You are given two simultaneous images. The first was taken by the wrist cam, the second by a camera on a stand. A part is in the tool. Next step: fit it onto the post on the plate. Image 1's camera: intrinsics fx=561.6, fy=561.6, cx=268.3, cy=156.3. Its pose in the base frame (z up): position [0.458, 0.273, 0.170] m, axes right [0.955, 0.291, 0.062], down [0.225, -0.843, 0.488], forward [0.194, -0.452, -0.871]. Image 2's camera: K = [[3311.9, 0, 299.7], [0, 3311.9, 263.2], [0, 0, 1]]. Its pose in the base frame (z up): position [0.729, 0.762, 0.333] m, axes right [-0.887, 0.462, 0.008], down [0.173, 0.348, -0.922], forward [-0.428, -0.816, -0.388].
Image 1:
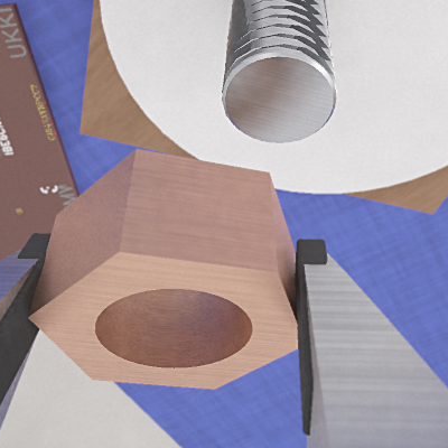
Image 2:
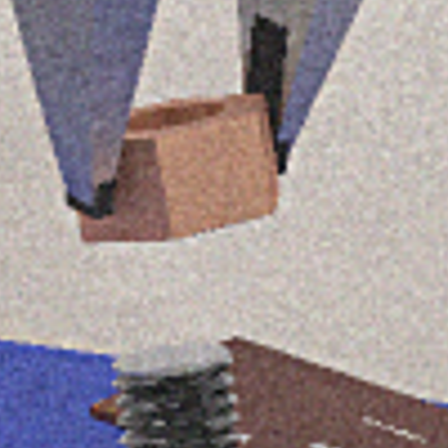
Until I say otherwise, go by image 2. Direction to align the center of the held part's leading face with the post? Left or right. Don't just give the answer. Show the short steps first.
Leading end at [183, 217], post at [170, 355]
Gap along the axis ≈ 23.5 mm
Pushed straight on, it lands at [196, 332]
Its miss has a component of 28.5 px right
Scale that way ≈ 5.07 px/mm
Offset = 28.5 / 5.07 = 5.6 mm
So: left

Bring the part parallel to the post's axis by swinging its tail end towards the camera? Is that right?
no

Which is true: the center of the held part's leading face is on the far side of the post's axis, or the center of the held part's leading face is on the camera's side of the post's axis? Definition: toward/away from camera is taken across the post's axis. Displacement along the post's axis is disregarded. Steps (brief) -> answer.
Image 2: leading end at [183, 217], post at [170, 355]
Image 1: leading end at [181, 231], post at [279, 102]
Let g be the gap along the axis, d the offset away from image 2's camera, and s the offset to the right in image 2
s ≈ 5.6 mm
In image 2 it looks 27.1 mm out along the axis: 0.98 g + 0.2 d = 27.1
In image 1 it looks -18.2 mm across the axis (right is positive): -0.67 d - 0.75 s = -18.2
Solving: g = 23.4 mm, d = 20.9 mm
So: far side

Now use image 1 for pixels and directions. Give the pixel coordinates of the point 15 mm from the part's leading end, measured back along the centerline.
[177, 302]

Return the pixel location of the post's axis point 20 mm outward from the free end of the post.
[279, 172]

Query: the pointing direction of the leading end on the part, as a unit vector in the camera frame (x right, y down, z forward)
[-0.06, -0.69, 0.72]

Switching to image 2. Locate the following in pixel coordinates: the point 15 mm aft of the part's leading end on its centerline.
[170, 144]

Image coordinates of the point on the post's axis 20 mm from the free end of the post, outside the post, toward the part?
[158, 254]

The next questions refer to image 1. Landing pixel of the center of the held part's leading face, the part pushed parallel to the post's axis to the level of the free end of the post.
[195, 146]
